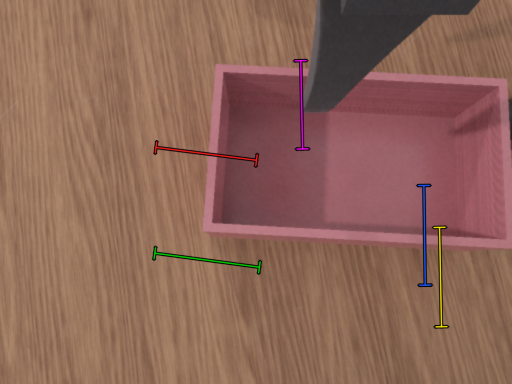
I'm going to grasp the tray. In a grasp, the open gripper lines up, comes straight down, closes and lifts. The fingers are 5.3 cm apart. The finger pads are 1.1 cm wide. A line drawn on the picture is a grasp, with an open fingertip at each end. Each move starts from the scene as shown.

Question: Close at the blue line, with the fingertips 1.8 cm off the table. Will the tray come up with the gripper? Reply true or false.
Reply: true

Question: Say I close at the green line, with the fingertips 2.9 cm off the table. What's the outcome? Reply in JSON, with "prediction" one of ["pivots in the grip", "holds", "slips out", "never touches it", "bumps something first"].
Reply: {"prediction": "never touches it"}

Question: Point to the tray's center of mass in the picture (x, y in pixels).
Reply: (345, 166)
